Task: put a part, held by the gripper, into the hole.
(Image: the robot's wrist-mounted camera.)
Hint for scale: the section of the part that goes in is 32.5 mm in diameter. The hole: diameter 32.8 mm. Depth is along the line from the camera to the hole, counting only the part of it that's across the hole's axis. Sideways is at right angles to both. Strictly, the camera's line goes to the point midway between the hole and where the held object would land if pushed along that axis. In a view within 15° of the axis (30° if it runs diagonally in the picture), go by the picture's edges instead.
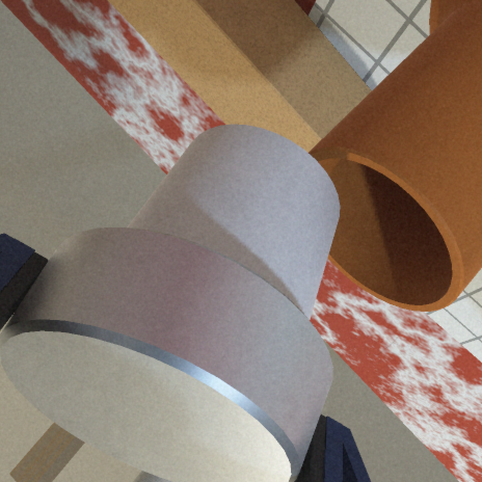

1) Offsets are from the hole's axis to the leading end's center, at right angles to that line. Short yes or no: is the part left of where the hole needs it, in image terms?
Yes
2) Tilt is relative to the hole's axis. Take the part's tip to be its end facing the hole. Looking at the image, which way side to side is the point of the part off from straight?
Left
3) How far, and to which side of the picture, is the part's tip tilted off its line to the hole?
16° to the left
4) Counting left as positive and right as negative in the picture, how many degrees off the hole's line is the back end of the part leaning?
-16°
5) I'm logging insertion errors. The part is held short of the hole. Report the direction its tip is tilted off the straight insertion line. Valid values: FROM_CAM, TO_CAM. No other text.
FROM_CAM
